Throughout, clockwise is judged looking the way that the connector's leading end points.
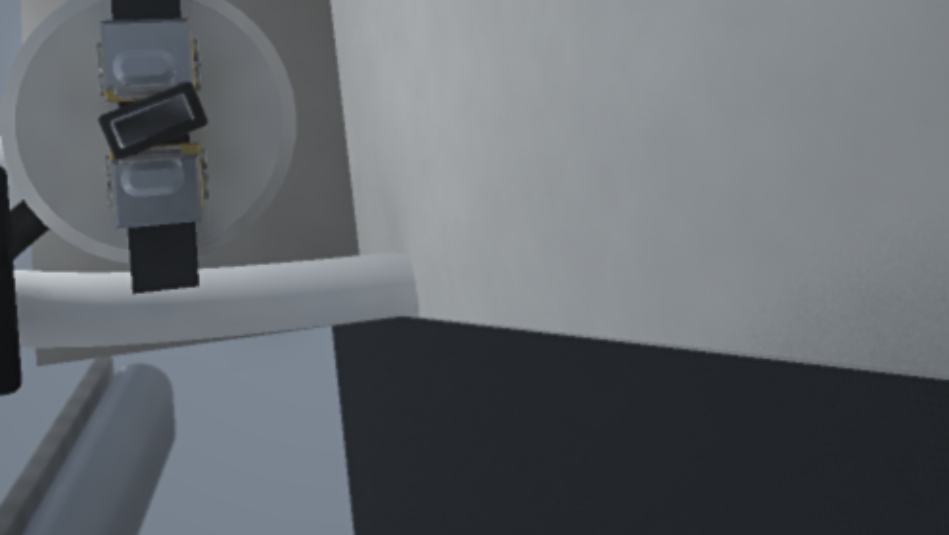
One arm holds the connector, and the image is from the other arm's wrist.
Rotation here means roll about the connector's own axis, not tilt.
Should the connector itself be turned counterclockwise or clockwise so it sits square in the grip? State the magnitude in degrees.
counterclockwise, 19 deg
